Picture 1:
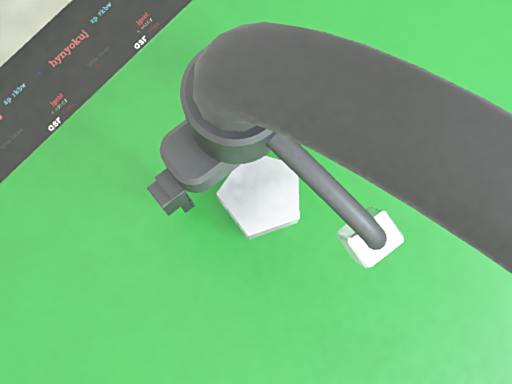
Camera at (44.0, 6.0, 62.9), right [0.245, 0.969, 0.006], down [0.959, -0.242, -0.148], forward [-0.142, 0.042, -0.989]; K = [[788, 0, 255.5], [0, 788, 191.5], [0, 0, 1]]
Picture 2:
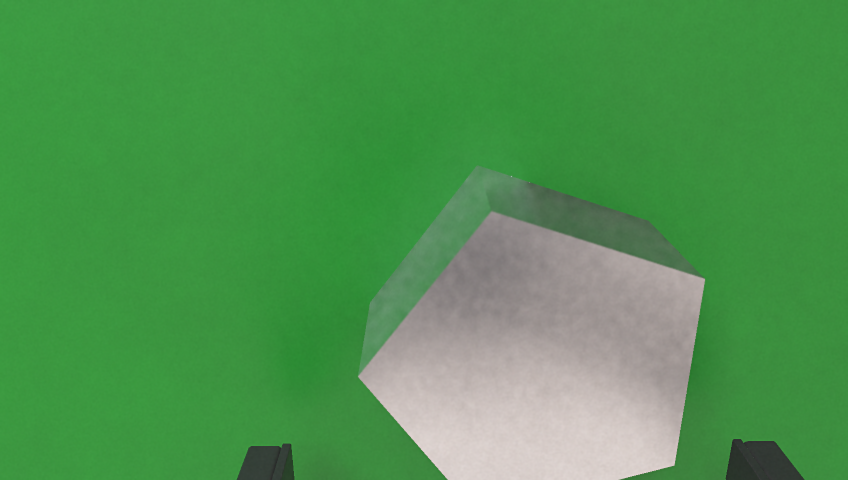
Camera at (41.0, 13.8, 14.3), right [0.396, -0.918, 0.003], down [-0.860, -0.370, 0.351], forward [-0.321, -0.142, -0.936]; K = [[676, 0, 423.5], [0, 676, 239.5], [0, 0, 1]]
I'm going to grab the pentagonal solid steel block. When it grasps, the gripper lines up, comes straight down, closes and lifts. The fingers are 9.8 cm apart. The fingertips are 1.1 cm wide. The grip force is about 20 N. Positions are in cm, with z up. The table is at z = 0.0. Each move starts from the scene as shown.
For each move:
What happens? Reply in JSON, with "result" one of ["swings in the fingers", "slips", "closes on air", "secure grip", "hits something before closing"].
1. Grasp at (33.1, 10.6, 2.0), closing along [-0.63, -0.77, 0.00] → {"result": "slips"}
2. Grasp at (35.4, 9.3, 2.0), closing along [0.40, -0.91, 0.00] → {"result": "secure grip"}
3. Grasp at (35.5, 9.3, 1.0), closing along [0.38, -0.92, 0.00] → {"result": "secure grip"}
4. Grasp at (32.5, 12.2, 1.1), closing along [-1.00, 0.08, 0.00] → {"result": "hits something before closing"}
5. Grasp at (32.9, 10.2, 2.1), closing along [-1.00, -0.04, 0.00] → {"result": "hits something before closing"}
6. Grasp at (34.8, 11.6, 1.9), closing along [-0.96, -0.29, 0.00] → {"result": "slips"}
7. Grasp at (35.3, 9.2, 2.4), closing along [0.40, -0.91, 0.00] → {"result": "secure grip"}
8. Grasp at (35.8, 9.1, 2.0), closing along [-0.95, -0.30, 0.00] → {"result": "secure grip"}
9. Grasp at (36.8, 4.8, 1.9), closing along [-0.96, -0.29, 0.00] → {"result": "closes on air"}
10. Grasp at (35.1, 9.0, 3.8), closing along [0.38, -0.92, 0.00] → {"result": "closes on air"}
